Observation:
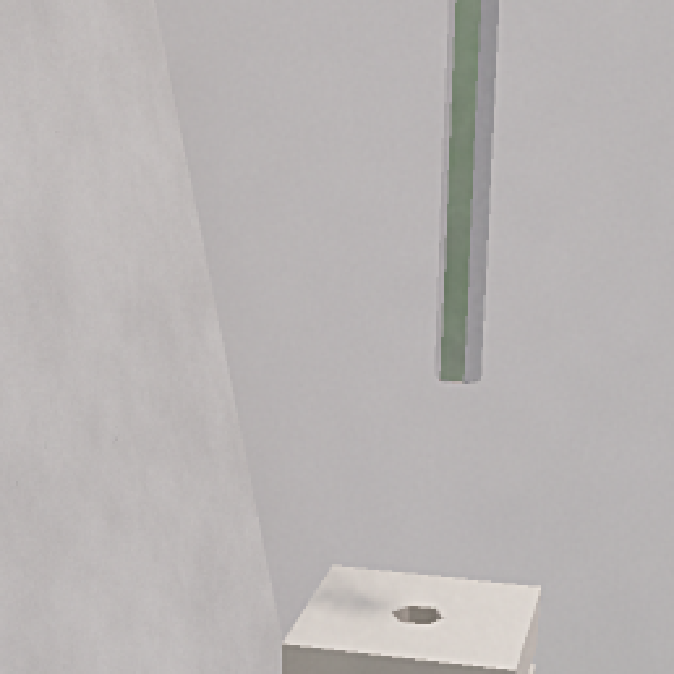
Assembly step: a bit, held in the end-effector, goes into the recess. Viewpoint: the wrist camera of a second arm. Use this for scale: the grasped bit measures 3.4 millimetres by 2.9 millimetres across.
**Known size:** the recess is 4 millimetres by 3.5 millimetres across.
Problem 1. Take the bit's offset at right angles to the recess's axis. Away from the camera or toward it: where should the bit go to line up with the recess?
Away from it

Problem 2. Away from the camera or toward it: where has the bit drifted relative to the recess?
Toward it

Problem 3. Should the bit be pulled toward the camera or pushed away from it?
pushed

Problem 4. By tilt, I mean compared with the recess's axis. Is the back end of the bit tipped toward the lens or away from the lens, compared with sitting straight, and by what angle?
Away from the lens, 3.3°

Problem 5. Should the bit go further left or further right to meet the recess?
left

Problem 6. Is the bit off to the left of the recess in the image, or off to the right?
It's off to the right.
